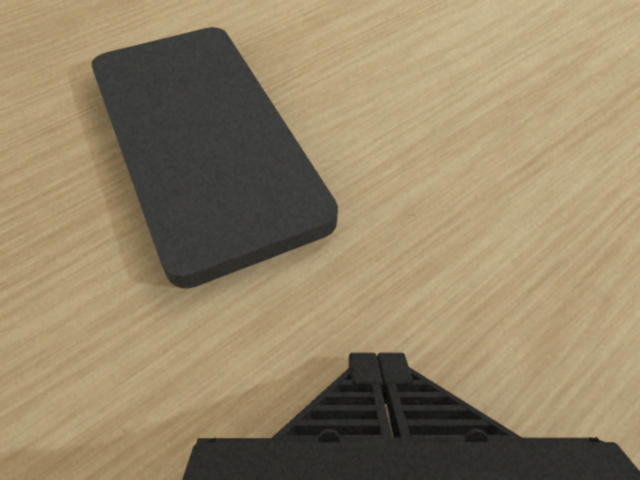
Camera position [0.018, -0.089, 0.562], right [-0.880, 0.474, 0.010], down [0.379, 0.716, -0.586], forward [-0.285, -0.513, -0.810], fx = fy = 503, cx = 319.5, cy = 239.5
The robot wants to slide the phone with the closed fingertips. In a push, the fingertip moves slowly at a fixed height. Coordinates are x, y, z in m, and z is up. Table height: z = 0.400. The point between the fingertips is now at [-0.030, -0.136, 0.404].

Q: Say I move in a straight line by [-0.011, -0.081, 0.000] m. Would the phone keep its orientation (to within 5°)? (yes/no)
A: no

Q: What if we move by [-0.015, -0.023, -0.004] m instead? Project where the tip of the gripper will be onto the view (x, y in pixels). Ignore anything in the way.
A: [376, 296]

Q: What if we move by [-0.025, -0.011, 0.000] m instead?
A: [419, 303]
